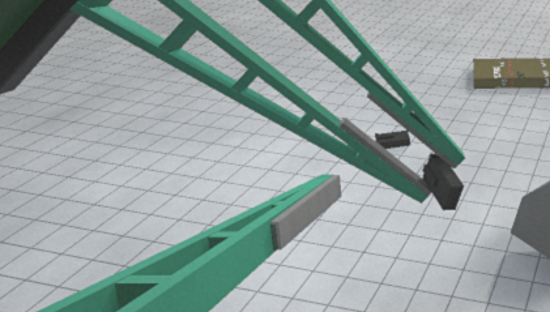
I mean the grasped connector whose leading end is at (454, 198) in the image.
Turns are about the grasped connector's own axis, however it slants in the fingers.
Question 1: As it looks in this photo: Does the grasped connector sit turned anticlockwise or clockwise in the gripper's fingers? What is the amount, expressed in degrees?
30 deg anticlockwise
